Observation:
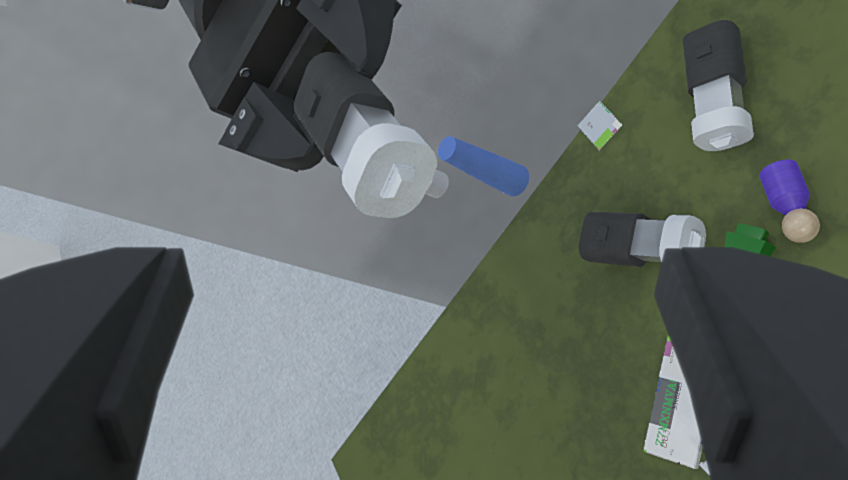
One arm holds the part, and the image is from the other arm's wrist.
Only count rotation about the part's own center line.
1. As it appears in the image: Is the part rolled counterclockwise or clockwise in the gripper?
Counterclockwise
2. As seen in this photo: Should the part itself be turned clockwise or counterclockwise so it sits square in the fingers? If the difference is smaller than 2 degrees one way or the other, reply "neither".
Clockwise
